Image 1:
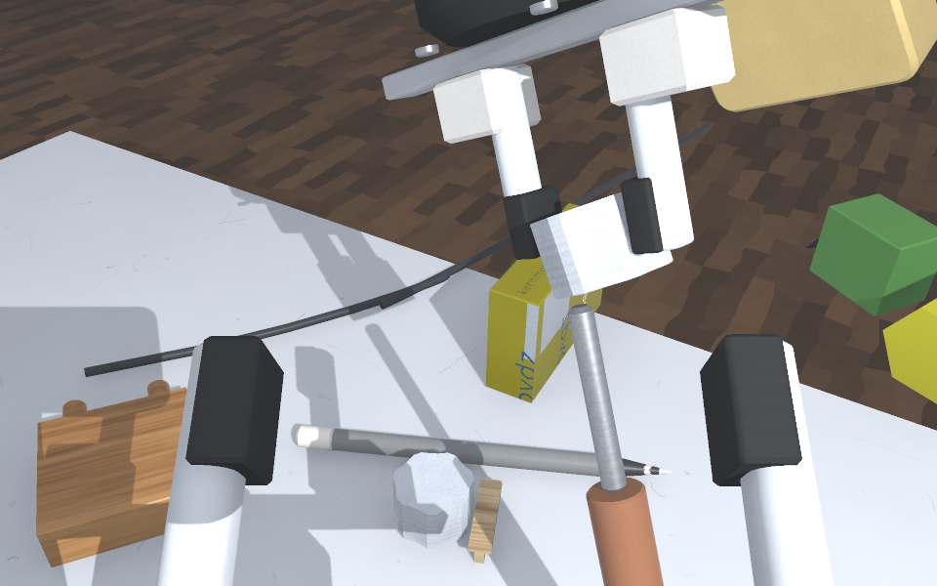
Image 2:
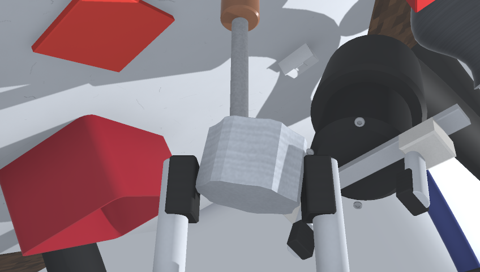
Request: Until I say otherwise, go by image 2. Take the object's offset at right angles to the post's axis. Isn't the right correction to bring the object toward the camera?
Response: No

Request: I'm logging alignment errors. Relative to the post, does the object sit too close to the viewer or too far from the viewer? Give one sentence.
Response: It sits too close to the viewer.

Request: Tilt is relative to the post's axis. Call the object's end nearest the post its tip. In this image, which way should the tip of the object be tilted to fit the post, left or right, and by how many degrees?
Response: Left, 10 degrees

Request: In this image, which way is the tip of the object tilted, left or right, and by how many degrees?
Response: Right, 10 degrees

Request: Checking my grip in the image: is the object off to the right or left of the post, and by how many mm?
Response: Right, 5.3 mm
